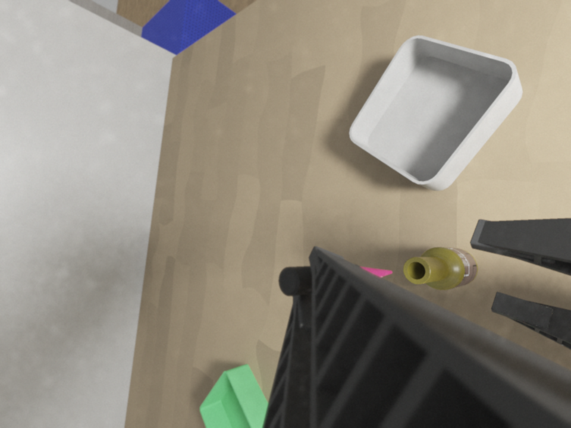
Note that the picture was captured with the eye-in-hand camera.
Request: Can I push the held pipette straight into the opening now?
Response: Yes. It's lined up and straight, so slide it straight in.
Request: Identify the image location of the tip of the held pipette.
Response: [390, 272]
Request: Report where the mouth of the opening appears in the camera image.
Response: [416, 270]
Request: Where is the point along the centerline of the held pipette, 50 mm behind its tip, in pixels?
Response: [346, 276]
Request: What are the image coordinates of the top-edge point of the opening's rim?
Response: [414, 261]
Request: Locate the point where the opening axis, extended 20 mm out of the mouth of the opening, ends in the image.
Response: [404, 271]
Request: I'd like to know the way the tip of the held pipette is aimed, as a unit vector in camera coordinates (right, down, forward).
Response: [0.69, 0.10, 0.71]
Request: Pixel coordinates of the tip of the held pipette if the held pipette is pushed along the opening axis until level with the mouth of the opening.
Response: [415, 269]
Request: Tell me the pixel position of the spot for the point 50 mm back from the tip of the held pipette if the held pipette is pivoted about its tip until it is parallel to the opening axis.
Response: [346, 276]
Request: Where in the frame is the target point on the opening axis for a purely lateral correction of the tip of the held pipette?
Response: [391, 273]
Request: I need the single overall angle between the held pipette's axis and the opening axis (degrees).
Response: 0°
